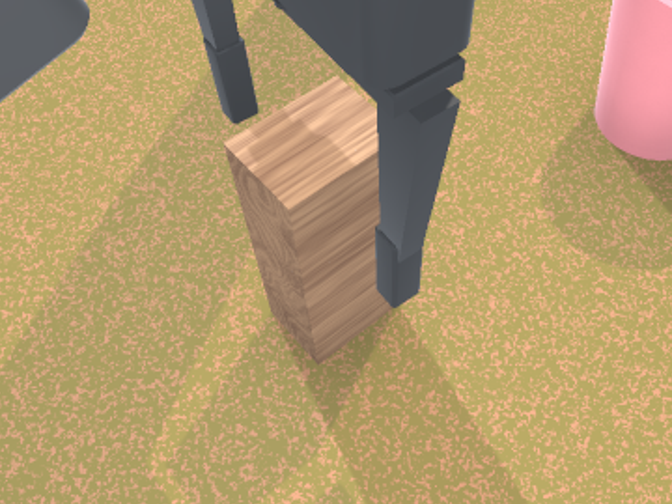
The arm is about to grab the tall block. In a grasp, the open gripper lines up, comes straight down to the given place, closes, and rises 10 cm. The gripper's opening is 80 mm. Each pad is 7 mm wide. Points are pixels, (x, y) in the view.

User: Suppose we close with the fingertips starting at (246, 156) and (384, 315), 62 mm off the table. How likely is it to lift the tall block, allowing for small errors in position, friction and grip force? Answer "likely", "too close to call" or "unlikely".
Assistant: likely
